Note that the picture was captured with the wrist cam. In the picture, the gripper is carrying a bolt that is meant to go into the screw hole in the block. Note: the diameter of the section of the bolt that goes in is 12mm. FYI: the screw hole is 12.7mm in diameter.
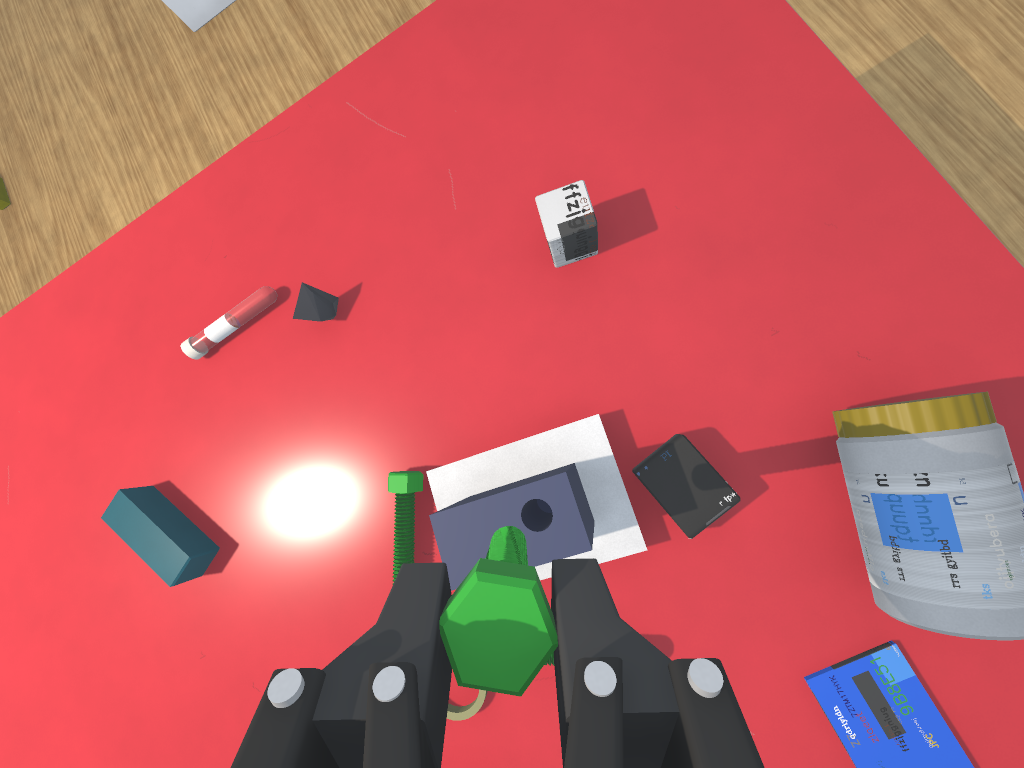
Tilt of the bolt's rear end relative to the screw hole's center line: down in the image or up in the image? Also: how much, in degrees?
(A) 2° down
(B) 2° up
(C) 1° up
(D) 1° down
B
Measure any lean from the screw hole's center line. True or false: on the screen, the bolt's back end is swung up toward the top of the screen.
True
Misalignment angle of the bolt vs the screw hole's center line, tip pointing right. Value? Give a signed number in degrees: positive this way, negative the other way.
-10
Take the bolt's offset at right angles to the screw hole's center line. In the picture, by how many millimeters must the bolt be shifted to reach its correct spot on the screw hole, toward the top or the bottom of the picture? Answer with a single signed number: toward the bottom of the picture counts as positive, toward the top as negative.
-4.2 mm
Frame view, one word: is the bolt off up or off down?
down
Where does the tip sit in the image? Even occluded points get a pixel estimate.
(508, 543)
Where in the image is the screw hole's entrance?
(536, 515)
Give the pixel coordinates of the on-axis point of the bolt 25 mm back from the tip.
(506, 563)
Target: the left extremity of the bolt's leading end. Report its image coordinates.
(491, 543)
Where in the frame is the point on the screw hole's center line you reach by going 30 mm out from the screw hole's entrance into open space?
(523, 531)
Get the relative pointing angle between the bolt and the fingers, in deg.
39
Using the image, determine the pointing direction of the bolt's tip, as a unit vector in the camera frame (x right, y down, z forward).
[0.02, 0.15, 0.99]
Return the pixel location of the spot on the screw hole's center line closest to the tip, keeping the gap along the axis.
(523, 531)
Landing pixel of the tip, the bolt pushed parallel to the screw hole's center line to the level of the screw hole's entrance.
(524, 525)
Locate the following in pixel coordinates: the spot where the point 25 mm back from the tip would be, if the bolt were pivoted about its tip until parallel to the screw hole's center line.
(489, 565)
